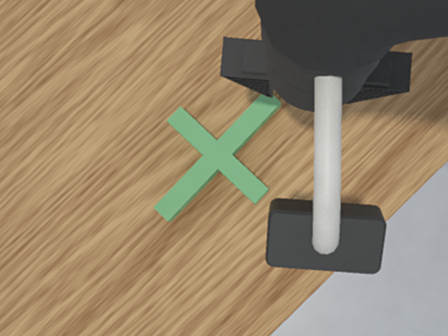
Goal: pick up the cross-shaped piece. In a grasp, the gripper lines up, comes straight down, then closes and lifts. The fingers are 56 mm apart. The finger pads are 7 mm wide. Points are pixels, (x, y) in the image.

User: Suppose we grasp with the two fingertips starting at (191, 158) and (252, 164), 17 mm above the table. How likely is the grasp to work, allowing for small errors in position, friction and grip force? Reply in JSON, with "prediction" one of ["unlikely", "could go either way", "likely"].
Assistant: {"prediction": "could go either way"}
